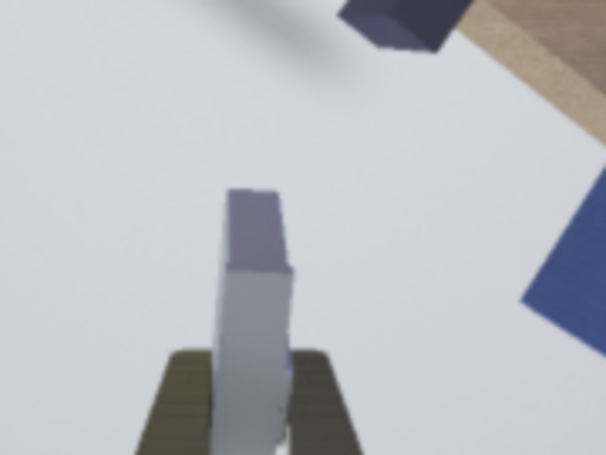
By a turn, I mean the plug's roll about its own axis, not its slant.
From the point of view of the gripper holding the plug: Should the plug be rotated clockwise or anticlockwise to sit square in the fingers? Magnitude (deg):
5° anticlockwise
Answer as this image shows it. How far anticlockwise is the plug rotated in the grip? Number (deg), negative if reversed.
-5
